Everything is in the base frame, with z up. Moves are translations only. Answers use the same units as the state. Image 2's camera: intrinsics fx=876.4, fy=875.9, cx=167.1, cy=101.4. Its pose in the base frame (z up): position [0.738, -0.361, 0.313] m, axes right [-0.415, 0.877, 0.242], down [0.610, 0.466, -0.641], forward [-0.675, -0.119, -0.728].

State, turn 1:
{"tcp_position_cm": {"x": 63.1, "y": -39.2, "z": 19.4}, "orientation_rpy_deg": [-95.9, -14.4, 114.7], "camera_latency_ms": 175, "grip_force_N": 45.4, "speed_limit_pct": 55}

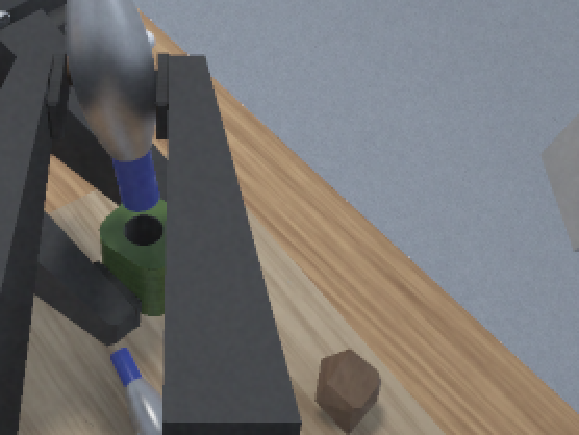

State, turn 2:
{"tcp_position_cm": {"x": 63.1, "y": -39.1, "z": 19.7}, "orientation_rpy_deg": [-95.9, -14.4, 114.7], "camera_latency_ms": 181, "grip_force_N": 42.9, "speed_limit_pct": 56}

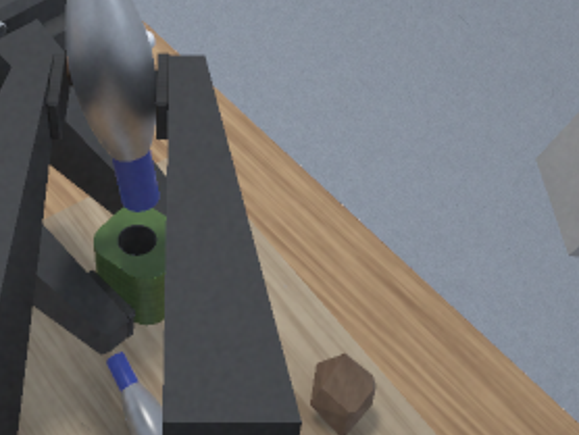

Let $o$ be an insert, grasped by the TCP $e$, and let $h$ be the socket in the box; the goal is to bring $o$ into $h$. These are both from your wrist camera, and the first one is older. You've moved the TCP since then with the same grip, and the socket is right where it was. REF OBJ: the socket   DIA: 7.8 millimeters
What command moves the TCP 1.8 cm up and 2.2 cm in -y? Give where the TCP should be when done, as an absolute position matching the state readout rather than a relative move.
{"x": 63.1, "y": -41.3, "z": 21.5}
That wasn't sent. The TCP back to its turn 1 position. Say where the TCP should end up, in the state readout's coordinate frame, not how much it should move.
{"x": 63.1, "y": -39.2, "z": 19.4}
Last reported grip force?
42.9 N
